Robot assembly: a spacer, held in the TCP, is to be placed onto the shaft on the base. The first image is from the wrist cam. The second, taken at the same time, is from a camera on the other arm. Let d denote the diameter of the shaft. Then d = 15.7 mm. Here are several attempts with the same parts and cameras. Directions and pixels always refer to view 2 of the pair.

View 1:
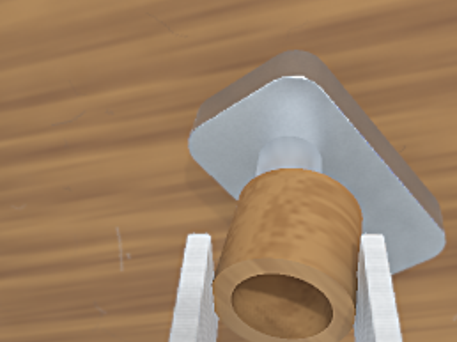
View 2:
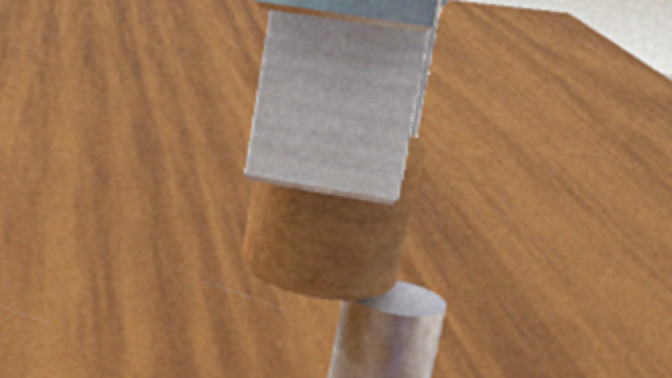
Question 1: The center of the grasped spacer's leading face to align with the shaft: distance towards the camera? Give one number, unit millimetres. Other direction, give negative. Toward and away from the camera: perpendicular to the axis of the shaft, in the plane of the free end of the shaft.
4
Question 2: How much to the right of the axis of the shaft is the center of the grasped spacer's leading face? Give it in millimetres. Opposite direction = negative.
-12
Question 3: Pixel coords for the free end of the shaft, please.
[395, 297]

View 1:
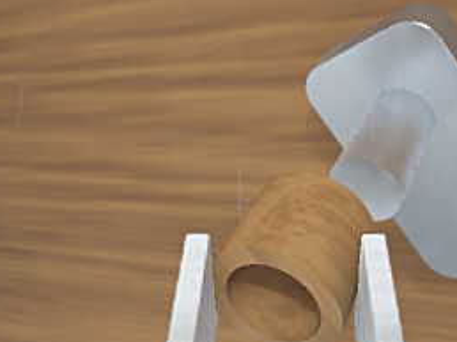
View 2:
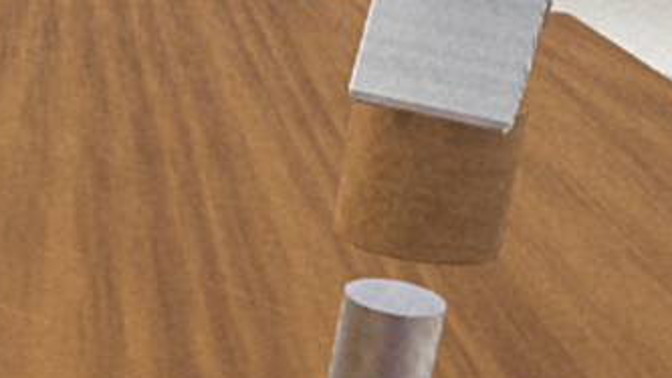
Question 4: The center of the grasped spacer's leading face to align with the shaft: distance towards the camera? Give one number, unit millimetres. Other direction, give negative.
-6
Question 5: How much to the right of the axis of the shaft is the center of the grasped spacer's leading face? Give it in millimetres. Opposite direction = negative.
1
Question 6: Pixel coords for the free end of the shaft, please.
[395, 297]

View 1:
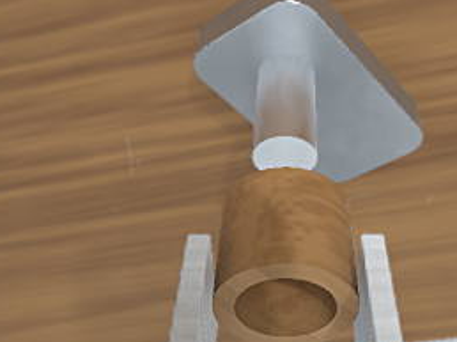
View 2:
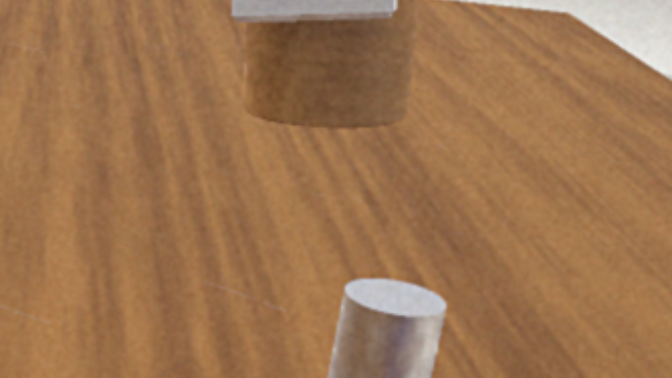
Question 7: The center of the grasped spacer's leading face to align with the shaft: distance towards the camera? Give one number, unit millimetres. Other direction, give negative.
1
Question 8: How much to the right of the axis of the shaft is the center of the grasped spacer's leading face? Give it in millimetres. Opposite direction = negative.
-16
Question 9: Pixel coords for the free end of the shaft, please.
[395, 297]
